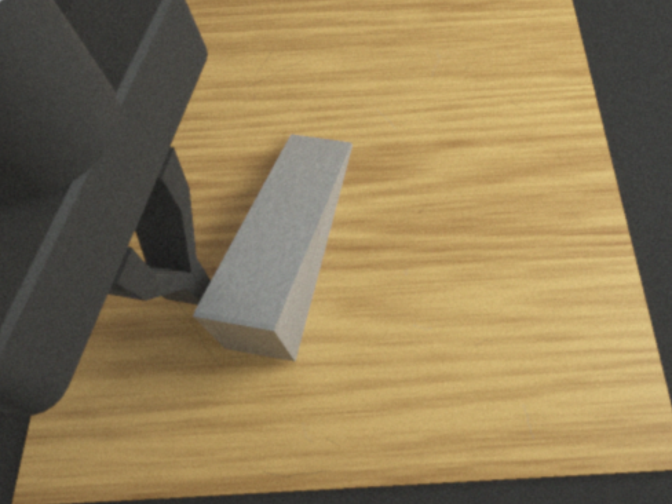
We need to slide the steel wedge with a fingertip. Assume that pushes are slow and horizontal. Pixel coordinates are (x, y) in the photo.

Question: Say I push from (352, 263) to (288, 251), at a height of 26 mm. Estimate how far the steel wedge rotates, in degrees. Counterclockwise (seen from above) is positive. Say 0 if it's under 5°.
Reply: 0
